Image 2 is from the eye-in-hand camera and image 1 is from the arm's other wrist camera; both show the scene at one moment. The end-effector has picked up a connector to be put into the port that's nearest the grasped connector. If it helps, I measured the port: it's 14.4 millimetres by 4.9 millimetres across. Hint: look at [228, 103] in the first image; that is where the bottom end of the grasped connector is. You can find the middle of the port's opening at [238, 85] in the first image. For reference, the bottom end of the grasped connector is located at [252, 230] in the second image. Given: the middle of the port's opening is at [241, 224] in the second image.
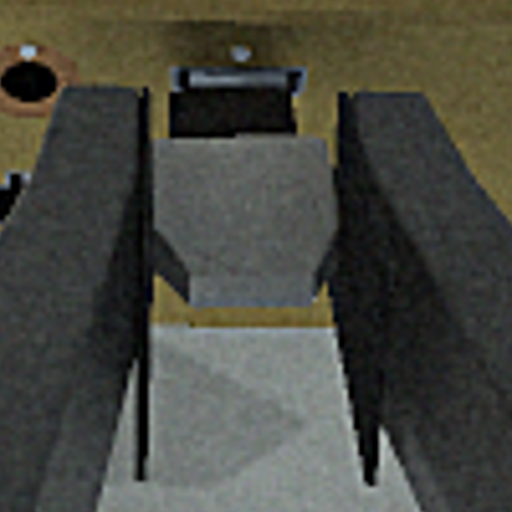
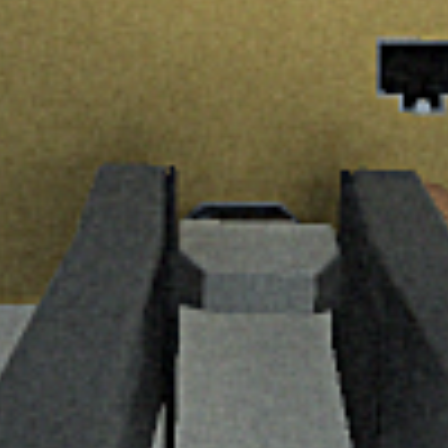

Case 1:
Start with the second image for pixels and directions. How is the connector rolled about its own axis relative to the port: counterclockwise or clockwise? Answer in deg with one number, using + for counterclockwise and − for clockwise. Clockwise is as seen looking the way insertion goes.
0
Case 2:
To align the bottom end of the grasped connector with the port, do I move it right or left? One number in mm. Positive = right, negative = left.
-1.3
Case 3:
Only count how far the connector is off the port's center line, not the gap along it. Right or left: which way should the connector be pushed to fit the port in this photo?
It should be pushed to the left.
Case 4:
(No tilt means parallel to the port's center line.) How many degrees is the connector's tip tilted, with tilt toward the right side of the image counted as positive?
2°
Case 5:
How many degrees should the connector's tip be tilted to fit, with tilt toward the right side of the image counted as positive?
-2°
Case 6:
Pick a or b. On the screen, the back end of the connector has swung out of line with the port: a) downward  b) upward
a
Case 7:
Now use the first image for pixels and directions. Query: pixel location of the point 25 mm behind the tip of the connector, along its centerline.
[249, 271]
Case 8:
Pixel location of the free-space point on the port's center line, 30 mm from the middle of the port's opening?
[251, 300]
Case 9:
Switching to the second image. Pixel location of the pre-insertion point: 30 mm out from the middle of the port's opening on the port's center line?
[257, 272]
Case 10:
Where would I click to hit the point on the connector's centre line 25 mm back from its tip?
[258, 286]
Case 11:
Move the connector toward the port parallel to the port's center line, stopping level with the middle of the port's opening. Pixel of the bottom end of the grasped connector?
[250, 225]
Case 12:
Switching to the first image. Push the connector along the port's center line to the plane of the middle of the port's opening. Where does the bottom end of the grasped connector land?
[227, 83]
